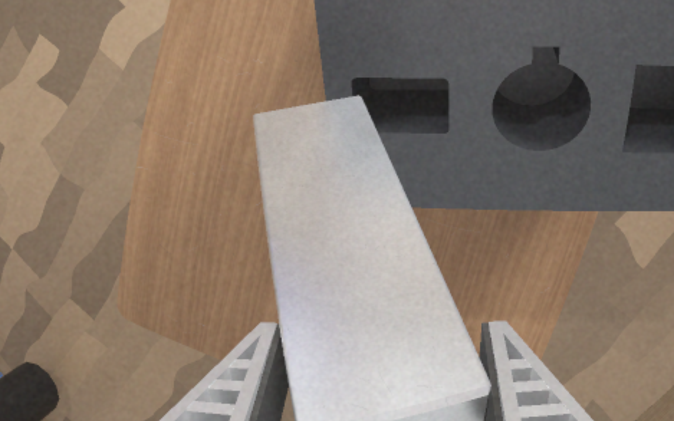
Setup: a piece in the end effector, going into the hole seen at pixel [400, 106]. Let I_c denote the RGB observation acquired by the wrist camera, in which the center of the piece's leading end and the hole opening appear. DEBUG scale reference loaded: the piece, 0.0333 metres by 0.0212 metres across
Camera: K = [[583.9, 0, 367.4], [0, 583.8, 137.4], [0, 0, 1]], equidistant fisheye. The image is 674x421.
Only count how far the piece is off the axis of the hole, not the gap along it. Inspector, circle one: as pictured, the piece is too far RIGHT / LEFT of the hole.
Left

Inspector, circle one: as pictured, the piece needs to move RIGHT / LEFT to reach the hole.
Right

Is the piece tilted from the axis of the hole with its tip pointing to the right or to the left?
Left

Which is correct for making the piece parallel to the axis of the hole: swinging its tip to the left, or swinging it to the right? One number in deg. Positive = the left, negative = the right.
-21

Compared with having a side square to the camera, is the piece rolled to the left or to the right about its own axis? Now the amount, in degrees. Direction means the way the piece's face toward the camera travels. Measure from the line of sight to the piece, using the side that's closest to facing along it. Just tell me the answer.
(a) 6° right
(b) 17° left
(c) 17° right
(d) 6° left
a

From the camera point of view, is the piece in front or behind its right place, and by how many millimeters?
In front, 1.5 mm

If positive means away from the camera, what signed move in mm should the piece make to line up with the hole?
+1.5 mm

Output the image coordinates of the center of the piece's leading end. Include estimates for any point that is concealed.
(311, 132)

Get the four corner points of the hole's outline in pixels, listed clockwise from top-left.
(350, 77), (448, 78), (449, 133), (356, 132)

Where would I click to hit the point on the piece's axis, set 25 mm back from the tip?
(323, 179)

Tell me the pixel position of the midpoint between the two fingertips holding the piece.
(383, 349)

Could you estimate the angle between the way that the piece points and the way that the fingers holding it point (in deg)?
19

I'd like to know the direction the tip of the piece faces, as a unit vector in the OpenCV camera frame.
[-0.22, -0.52, 0.82]

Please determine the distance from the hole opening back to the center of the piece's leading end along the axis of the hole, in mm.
36.1

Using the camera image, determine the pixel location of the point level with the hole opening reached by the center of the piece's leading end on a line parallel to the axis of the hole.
(334, 80)
